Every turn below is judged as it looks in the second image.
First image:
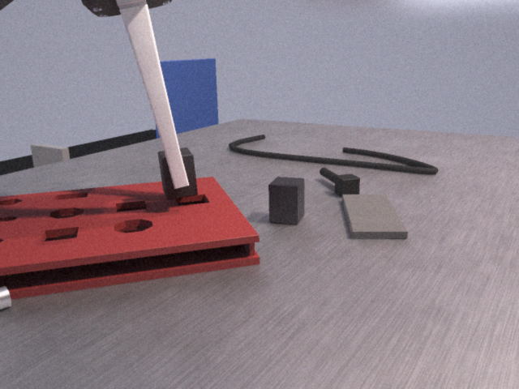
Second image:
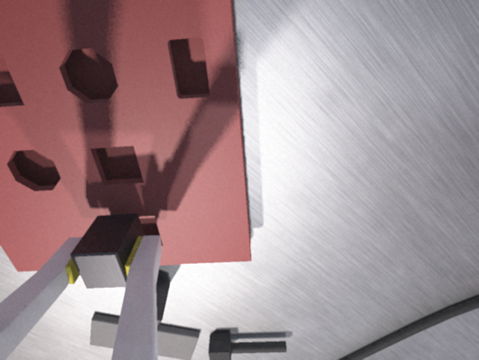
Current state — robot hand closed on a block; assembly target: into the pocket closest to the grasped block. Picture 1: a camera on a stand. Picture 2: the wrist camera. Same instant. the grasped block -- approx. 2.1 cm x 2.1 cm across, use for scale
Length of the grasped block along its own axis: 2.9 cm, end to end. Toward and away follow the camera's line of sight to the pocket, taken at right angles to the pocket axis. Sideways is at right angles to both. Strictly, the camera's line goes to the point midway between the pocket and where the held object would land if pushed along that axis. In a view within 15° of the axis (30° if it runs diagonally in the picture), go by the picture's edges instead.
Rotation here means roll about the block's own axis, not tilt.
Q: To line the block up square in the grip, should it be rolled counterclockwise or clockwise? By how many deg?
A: Clockwise, 6°
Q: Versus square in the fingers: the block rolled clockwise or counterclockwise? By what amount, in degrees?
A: Counterclockwise, 6°
